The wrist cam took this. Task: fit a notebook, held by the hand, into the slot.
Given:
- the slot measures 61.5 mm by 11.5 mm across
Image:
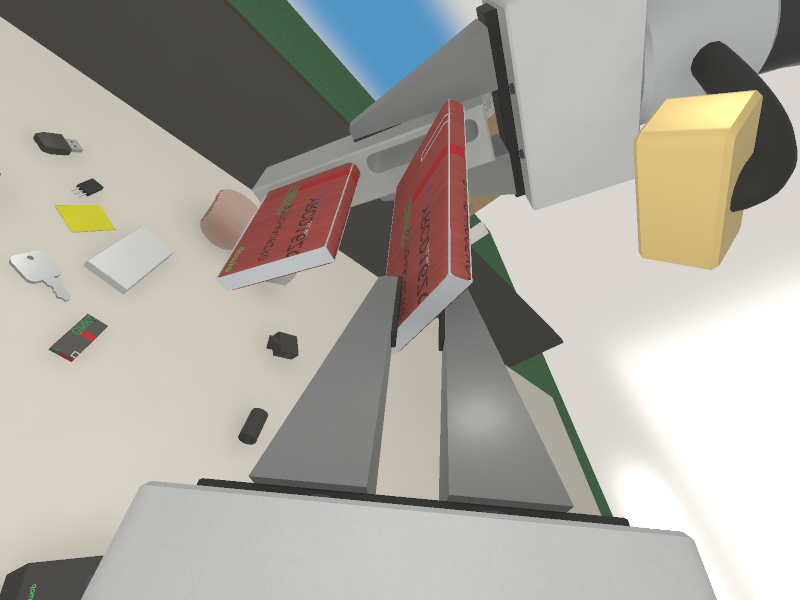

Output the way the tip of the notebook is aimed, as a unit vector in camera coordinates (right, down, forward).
[0.07, -0.82, 0.57]
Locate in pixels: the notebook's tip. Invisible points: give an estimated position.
(426, 152)
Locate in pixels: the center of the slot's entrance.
(420, 147)
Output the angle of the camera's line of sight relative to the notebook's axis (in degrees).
34
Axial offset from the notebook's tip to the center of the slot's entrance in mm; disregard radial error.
5 mm
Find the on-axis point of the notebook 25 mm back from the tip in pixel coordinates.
(425, 183)
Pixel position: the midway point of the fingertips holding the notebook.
(421, 284)
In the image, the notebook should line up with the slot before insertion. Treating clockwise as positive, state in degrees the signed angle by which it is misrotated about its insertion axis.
-43°
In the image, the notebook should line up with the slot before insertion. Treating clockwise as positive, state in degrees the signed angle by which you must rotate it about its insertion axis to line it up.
+43°
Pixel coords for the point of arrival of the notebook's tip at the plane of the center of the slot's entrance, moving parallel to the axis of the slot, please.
(427, 148)
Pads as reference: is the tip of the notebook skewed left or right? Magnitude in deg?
1° left
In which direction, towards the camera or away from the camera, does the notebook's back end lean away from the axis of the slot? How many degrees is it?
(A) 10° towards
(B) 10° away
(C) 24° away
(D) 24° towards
B
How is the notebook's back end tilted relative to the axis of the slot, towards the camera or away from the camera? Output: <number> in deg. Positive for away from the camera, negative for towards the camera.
10
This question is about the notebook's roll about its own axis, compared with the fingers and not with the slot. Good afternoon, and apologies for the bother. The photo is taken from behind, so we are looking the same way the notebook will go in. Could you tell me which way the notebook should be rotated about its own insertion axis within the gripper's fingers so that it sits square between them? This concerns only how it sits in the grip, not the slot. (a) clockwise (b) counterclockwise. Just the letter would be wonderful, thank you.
b
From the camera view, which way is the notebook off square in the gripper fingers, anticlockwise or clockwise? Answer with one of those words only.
clockwise
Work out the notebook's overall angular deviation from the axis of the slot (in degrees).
10
